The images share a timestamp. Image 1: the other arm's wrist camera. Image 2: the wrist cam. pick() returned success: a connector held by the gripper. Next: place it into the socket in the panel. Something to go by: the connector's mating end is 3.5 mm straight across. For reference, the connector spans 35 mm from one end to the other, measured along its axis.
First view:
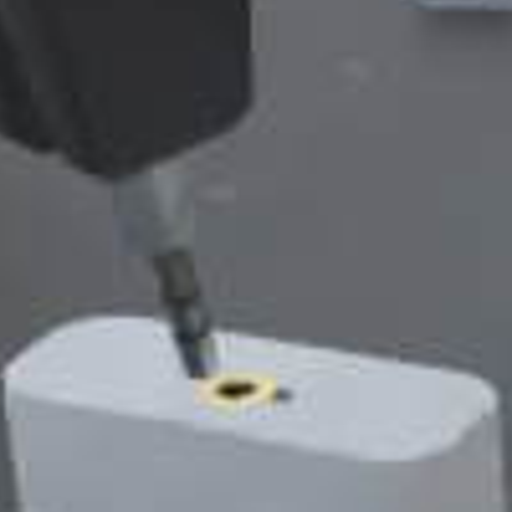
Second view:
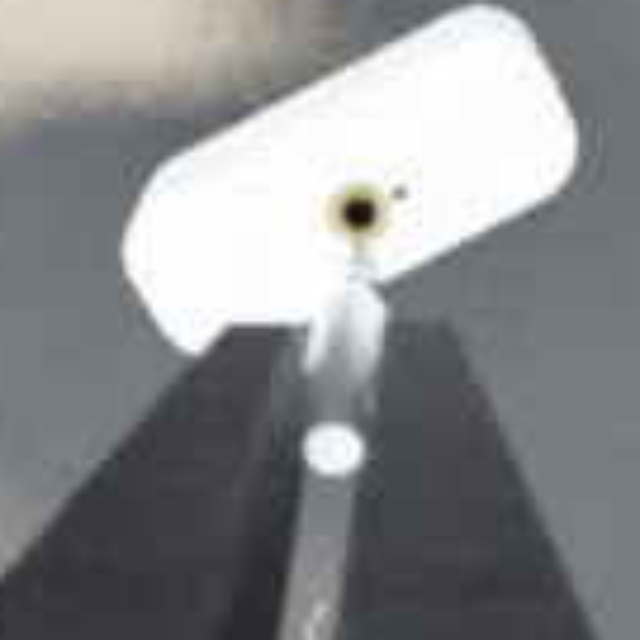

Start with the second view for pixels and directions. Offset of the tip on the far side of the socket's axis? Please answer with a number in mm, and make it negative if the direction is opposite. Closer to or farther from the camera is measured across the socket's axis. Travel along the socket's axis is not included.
3

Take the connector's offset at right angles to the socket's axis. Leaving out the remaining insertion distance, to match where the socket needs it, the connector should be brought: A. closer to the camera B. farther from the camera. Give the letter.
A

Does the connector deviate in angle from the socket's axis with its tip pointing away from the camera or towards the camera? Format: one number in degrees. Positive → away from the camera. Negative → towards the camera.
-9

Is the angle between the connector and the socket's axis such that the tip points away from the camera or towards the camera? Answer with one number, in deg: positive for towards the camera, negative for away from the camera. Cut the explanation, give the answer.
9

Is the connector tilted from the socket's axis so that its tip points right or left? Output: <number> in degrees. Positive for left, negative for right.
-3

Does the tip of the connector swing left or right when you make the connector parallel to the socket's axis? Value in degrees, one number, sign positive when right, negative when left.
-3
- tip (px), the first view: (203,374)
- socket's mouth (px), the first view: (236,389)
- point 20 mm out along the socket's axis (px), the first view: (216,185)
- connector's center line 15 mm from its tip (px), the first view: (160,226)
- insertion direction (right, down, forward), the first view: [0.07, 0.90, 0.43]
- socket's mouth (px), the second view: (359,213)
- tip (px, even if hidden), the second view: (363,253)
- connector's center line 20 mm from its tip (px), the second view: (347,356)
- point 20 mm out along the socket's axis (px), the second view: (356,281)
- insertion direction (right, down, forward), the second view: [-0.06, -0.26, 0.96]
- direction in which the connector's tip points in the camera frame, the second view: [0.00, -0.40, 0.92]
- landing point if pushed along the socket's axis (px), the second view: (363,245)
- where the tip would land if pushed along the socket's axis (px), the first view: (206,401)

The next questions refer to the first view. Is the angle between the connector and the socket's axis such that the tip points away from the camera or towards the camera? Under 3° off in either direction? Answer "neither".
neither

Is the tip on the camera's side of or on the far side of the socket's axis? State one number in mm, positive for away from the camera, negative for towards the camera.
-2
